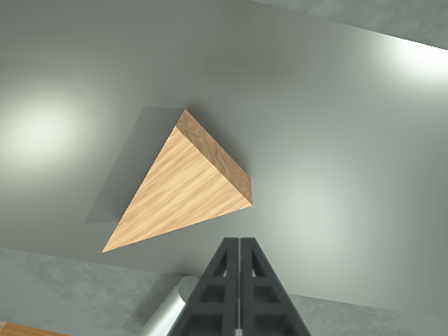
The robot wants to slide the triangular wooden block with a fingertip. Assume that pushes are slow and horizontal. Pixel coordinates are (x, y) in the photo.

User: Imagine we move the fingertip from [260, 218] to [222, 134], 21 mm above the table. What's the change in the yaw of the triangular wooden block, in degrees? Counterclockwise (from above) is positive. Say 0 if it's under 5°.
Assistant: 48
